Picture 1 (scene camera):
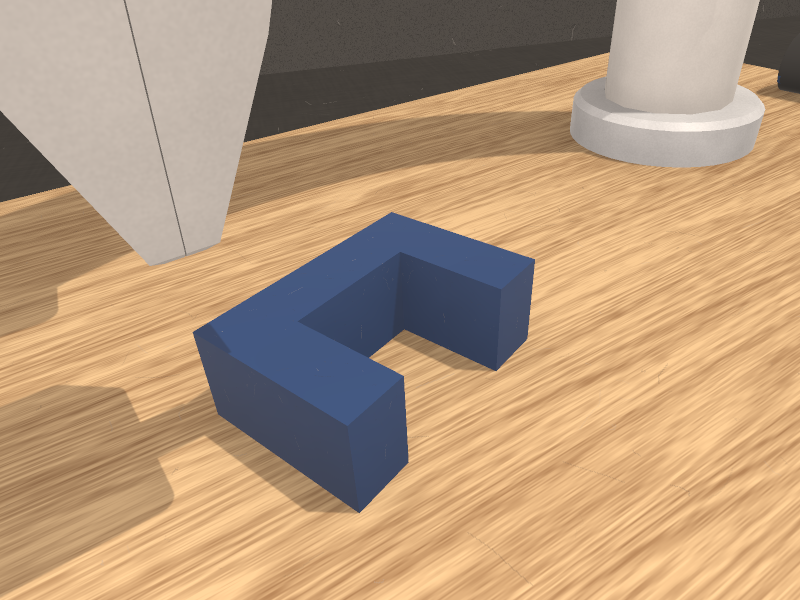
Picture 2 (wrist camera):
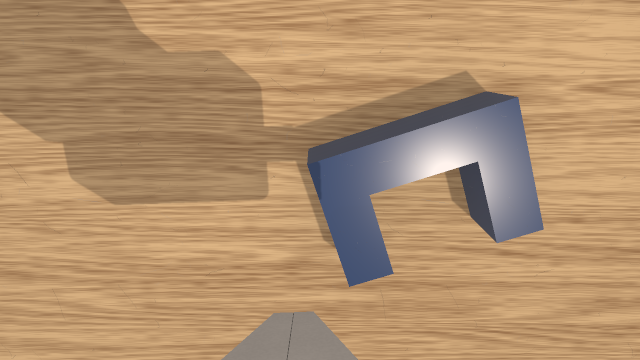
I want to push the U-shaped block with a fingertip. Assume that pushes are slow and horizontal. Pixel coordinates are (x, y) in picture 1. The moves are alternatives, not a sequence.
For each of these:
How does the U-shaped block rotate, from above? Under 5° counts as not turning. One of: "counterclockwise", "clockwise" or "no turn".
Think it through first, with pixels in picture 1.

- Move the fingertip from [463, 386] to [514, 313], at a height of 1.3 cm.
Center of mass: [365, 329]
Looking along the push, its line passes 3.3 cm right of the center of mass.
Pushing on the right turns it counterclockwise.
Answer: counterclockwise

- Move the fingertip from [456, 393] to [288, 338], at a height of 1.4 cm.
Center of mass: [365, 329]
Looking along the push, its line passes 1.2 cm left of the center of mass.
Pushing on the left turns it clockwise.
Answer: clockwise

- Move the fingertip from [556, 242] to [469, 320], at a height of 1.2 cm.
Center of mass: [365, 329]
Looking along the push, its line passes 1.9 cm left of the center of mass.
Pushing on the left turns it clockwise.
Answer: clockwise

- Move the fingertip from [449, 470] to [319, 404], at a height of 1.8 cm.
Center of mass: [365, 329]
Looking along the push, its line passes 3.1 cm left of the center of mass.
Pushing on the left turns it clockwise.
Answer: clockwise

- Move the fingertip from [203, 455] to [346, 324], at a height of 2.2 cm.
Center of mass: [365, 329]
The line of the push goes through the center of mass.
That leaves almost no lever to turn it.
Answer: no turn

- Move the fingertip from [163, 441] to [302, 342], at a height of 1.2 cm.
Center of mass: [365, 329]
Looking along the push, its line passes 1.3 cm left of the center of mass.
Pushing on the left turns it clockwise.
Answer: clockwise
